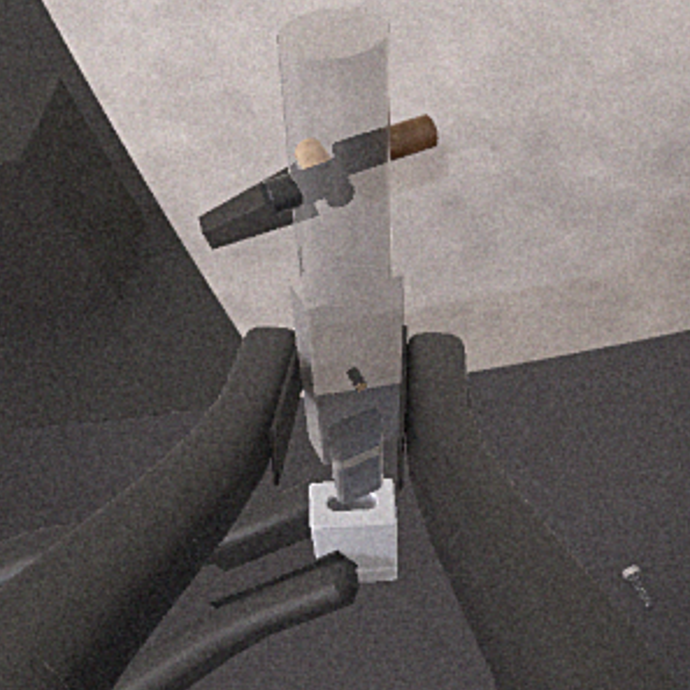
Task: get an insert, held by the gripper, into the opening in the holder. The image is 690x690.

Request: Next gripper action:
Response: Roll the insert 23 degrees clockwise, as seen from its tail end. Shift the insert 1.3 mm left and 2.9 mm to the far side. Then guide it straight in.

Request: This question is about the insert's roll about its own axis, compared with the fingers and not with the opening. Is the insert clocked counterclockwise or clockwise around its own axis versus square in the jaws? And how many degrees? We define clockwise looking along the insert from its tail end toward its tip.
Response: 30 degrees counterclockwise

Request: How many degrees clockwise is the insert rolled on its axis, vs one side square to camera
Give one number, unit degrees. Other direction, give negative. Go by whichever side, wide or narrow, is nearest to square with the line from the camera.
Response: -23

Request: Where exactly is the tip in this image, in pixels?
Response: (359, 490)

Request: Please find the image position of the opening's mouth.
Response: (352, 502)

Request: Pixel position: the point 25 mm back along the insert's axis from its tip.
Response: (353, 394)

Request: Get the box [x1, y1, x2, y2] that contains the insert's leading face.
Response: [336, 477, 382, 504]

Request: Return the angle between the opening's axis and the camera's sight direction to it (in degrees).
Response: 30

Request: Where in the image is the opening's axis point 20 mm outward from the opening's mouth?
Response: (346, 433)

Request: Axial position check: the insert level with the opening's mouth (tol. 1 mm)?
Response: No

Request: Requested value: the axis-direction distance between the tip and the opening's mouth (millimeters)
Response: 8.4

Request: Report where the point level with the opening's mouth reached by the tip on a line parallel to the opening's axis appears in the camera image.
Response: (361, 517)

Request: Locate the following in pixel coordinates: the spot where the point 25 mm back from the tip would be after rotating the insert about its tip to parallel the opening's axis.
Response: (353, 394)

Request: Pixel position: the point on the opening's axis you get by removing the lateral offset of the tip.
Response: (349, 475)

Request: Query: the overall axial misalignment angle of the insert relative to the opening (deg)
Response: 0
